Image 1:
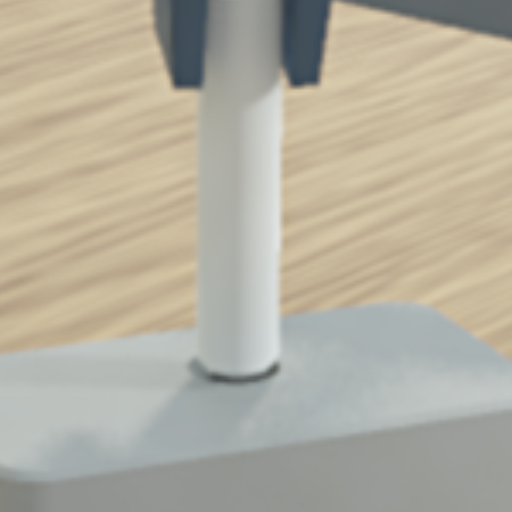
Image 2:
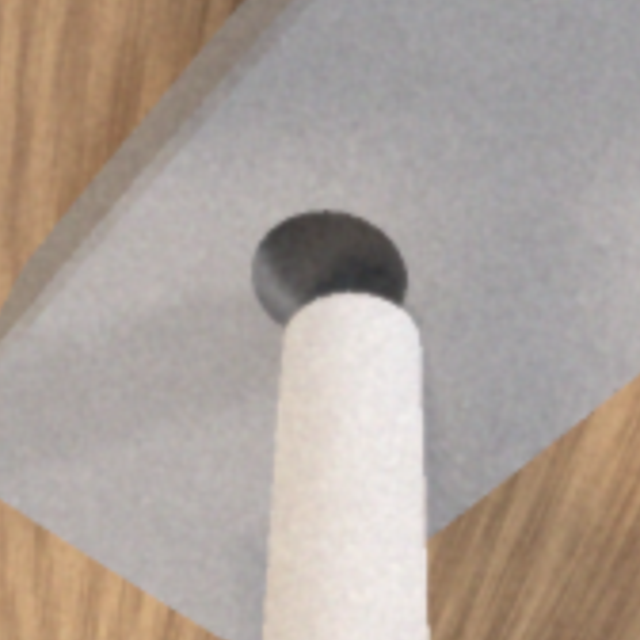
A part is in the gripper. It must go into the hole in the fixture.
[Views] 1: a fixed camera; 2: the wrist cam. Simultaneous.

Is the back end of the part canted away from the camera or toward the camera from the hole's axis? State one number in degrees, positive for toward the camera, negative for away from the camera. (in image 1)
11.2
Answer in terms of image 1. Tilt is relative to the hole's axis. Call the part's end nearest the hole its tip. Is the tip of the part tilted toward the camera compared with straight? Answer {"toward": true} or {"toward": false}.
{"toward": false}
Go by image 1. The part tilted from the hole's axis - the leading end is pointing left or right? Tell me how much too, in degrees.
0.7° right
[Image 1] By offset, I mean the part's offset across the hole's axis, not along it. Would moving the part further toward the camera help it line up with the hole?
No
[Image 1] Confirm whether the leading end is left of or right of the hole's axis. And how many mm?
0.5 mm right
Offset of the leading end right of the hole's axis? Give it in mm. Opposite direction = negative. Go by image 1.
0.5
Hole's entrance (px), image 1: (233, 366)
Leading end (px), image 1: (236, 357)
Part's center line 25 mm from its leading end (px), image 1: (237, 232)
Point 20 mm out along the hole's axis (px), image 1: (235, 259)
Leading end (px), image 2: (351, 336)
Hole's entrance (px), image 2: (328, 278)
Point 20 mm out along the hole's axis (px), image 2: (306, 396)
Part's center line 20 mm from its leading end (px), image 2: (348, 489)
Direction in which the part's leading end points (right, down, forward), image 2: [0.02, -0.70, 0.71]
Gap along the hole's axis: 3.7 mm
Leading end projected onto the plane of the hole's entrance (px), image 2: (354, 316)
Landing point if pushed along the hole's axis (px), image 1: (236, 377)
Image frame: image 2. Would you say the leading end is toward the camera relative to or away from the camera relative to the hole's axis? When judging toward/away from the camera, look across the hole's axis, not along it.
Away
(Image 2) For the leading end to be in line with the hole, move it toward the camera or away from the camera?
Toward
